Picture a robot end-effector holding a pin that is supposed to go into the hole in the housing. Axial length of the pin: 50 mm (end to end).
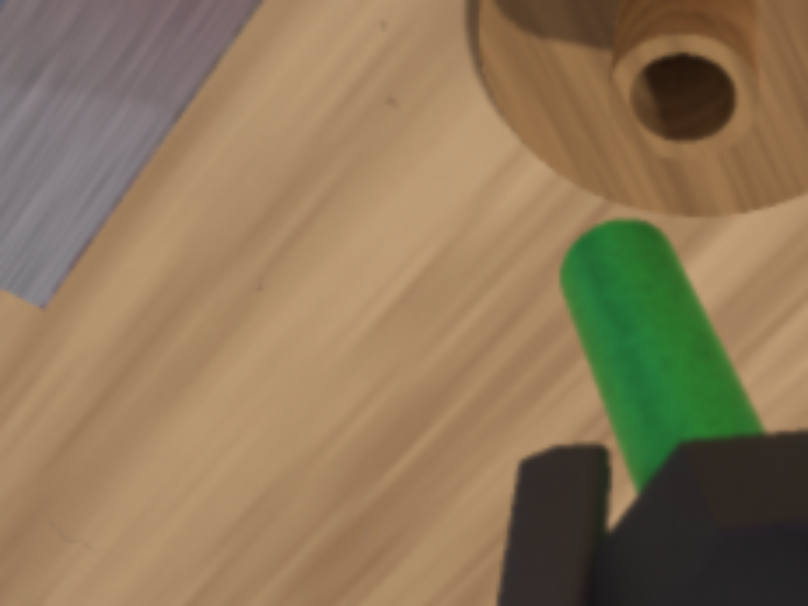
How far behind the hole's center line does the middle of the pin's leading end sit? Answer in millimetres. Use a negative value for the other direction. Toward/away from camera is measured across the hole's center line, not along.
3.1
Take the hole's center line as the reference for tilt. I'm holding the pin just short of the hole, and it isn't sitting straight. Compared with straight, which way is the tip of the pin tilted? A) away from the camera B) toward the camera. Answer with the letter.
A
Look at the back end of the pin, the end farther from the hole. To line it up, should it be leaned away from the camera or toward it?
Away
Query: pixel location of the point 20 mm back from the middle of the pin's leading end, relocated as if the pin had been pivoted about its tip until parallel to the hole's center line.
[598, 416]
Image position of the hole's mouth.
[683, 98]
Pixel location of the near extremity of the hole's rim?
[687, 53]
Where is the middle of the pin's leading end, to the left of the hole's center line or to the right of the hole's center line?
Left
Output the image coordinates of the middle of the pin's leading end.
[614, 262]
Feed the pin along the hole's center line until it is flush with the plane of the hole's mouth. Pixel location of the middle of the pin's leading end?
[629, 118]
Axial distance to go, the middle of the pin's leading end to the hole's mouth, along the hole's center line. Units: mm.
24.1 mm
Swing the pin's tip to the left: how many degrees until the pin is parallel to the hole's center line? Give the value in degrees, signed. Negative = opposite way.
-16
